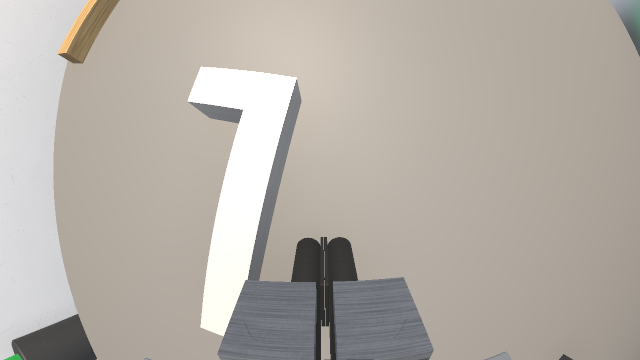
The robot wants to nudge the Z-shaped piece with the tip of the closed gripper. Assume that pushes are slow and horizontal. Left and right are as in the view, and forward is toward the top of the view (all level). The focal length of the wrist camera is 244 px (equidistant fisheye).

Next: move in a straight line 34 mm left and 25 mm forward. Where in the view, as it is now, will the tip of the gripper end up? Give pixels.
[245, 199]

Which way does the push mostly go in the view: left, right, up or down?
left

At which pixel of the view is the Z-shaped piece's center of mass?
[248, 209]

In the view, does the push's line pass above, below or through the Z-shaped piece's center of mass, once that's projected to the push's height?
Through it

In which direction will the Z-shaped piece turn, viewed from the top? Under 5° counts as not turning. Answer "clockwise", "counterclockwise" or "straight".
straight

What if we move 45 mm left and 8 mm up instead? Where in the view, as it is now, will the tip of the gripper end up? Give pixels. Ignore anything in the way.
[217, 257]

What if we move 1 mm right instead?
[326, 257]

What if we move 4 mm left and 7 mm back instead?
[313, 273]

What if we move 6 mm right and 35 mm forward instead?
[337, 175]

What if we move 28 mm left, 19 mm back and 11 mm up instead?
[253, 306]
